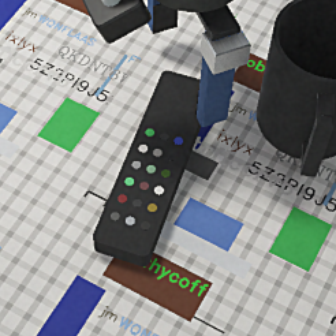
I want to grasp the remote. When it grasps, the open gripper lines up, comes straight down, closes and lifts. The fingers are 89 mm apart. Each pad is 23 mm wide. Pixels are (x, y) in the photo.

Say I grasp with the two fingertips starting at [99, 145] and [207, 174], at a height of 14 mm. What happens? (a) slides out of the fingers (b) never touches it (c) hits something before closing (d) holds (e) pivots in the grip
d
